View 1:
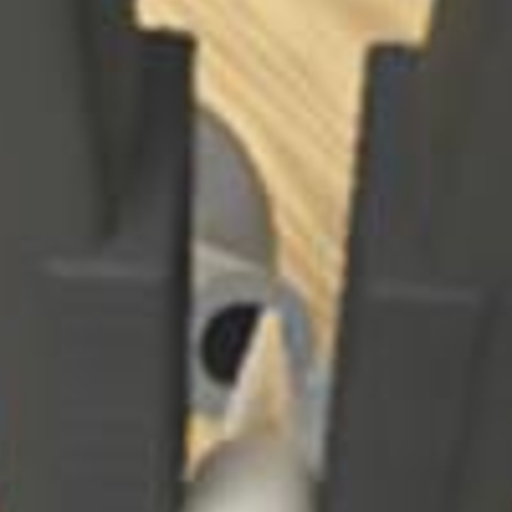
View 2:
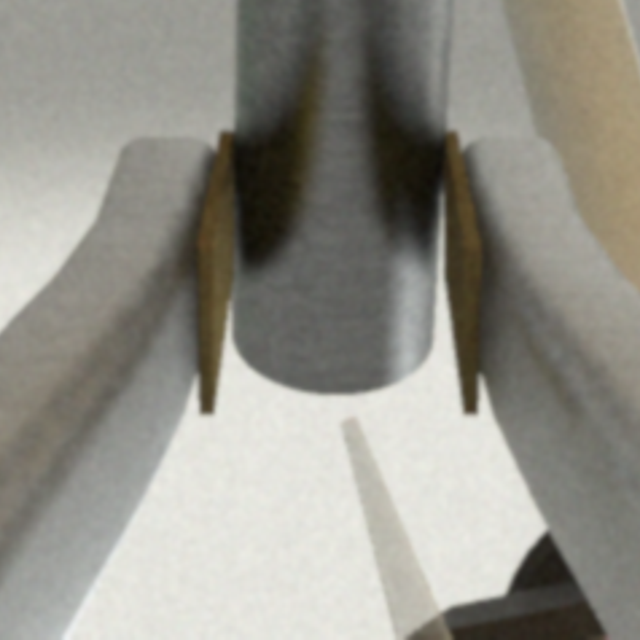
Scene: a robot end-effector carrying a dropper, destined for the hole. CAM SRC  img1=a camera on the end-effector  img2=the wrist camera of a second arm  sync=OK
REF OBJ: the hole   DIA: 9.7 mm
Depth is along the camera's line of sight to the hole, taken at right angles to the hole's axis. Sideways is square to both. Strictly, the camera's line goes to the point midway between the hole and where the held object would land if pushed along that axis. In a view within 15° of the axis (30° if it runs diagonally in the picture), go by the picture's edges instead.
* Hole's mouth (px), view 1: [242, 346]
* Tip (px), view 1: [271, 317]
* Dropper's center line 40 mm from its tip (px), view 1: [257, 464]
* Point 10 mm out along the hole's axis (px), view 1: [273, 364]
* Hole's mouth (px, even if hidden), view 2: [332, 332]
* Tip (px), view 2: [349, 421]
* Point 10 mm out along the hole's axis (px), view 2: [328, 433]
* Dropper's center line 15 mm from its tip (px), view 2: [400, 571]
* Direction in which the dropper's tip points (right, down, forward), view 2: [-0.30, -0.93, -0.23]
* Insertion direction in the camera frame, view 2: [0.03, -0.92, -0.39]
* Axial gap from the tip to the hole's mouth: 12.8 mm
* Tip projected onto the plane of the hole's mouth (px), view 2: [354, 295]
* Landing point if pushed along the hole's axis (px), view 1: [231, 297]

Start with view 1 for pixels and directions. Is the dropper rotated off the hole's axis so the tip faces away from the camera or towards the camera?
Away

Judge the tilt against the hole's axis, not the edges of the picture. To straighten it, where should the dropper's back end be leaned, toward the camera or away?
It should be leaned away from the camera.

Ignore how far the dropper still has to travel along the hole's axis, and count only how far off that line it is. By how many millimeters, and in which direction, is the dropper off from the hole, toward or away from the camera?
3.7 mm toward the camera

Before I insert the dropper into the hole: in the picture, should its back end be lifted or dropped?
Lifted

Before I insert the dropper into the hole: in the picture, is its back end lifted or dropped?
Dropped

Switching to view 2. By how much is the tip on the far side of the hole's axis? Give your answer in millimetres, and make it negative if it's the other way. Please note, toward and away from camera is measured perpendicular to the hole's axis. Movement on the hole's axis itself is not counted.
5.1

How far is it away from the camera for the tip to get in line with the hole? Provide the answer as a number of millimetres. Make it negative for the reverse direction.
-5.1
